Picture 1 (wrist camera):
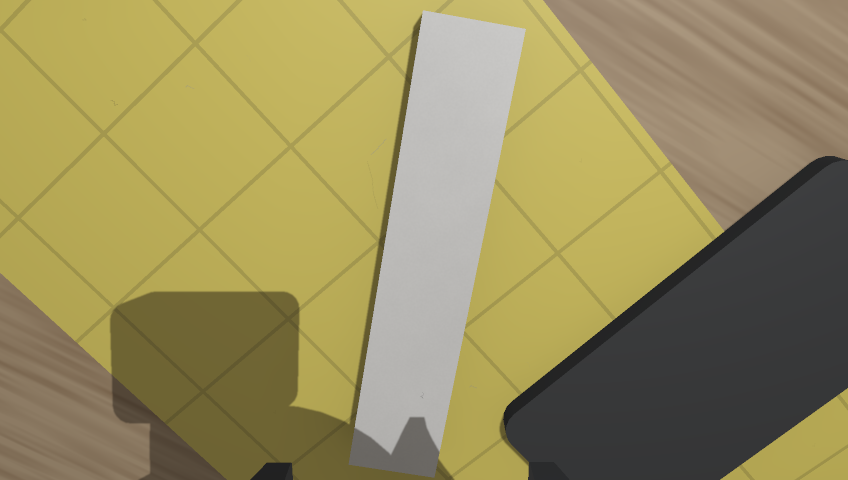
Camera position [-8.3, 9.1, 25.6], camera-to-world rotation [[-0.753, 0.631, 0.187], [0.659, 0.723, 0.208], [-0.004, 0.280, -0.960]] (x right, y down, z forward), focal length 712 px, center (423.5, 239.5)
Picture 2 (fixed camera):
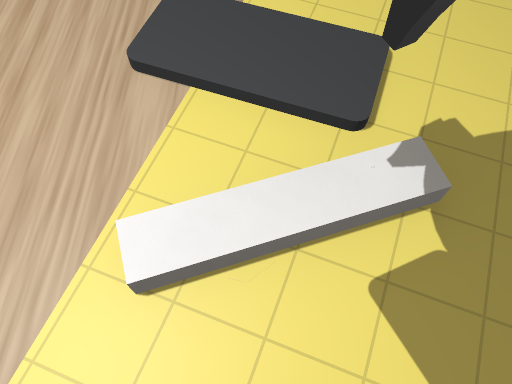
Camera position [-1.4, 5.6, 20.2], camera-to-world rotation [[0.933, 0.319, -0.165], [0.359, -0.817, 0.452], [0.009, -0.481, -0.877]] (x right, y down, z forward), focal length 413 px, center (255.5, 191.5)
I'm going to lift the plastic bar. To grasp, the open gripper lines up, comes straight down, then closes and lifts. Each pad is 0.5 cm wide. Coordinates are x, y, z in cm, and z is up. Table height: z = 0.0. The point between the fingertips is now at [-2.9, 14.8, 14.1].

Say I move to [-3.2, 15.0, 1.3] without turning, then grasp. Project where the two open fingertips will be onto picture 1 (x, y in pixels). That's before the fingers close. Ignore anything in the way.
[366, 261] and [489, 260]

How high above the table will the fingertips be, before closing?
1.3 cm

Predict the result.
It's held firmly, and lifts cleanly.
